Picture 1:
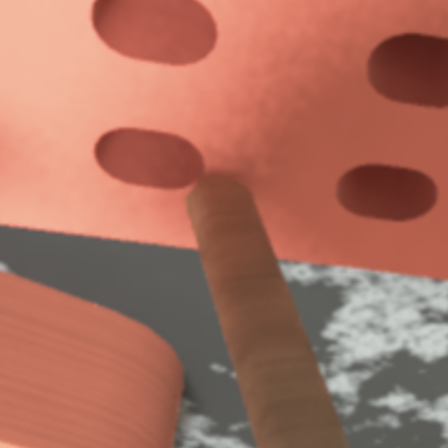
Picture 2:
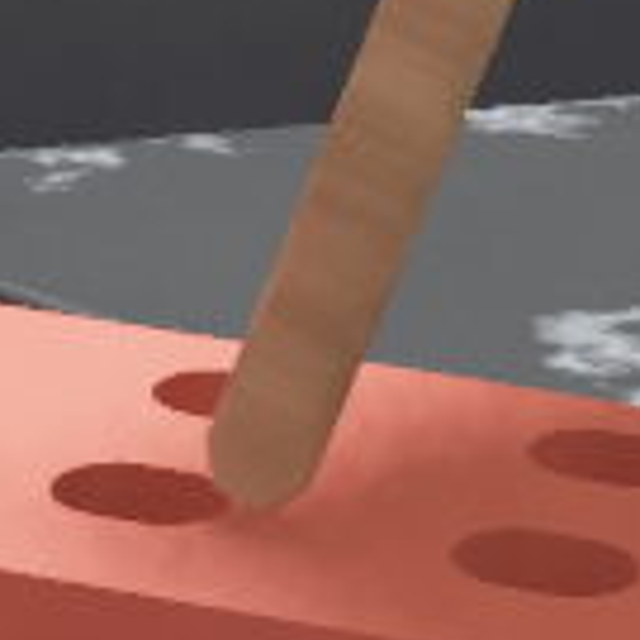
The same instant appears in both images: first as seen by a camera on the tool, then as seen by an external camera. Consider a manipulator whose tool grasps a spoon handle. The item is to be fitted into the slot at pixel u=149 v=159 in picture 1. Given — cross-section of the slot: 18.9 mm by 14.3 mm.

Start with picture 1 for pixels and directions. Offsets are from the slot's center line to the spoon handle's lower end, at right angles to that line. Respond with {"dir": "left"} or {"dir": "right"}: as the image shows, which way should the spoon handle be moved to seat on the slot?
{"dir": "left"}
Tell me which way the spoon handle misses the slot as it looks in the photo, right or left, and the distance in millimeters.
Right, 11.7 millimeters
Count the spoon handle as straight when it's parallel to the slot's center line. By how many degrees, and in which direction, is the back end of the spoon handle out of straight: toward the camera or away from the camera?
13°, toward the camera
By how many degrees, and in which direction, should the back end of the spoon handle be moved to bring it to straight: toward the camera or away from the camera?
13°, away from the camera
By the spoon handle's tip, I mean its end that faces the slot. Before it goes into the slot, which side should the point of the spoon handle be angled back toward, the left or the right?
It should be angled back toward the right.
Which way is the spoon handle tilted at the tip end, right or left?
Left
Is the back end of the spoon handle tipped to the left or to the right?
right
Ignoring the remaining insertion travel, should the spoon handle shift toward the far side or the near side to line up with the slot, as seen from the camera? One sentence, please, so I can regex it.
It should shift toward the near side.
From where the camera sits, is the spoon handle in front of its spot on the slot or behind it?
behind
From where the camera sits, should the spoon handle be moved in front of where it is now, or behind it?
in front
